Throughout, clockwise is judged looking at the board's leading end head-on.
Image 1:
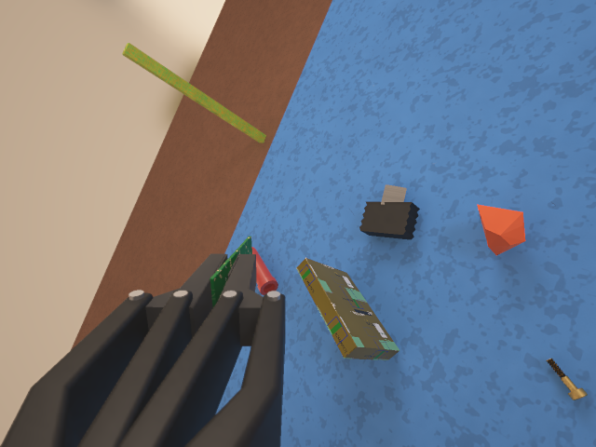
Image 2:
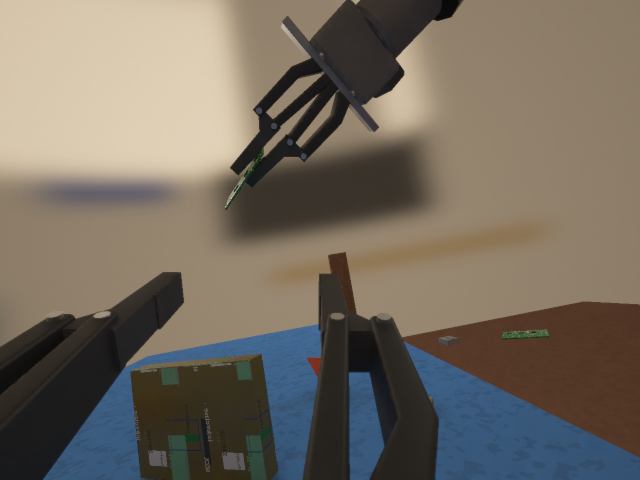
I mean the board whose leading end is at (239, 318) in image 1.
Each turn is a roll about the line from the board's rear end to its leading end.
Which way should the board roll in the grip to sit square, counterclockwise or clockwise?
Clockwise
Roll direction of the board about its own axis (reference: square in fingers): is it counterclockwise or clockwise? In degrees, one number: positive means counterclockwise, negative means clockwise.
9
